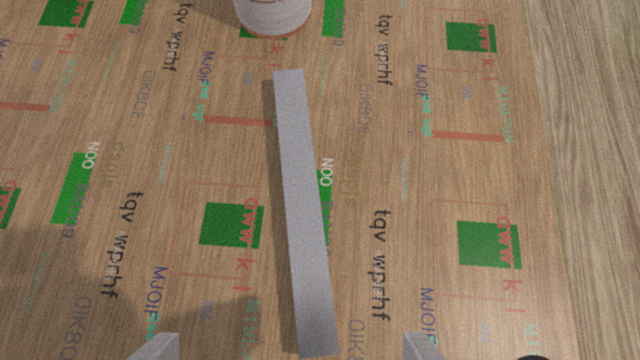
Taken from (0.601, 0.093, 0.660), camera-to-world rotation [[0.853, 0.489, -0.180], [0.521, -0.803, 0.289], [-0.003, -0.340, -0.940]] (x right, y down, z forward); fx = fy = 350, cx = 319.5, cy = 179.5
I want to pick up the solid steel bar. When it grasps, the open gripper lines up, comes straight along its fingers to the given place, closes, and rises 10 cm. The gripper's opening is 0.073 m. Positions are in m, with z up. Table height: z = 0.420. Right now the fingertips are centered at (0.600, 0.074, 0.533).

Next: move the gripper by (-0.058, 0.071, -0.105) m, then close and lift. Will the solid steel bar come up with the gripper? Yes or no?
Yes

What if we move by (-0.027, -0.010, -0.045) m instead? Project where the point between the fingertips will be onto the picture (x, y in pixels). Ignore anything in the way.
(237, 331)

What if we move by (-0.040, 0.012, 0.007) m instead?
(210, 259)

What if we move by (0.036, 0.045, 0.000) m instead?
(449, 294)

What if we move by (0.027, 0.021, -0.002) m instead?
(393, 343)

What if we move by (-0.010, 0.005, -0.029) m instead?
(283, 322)
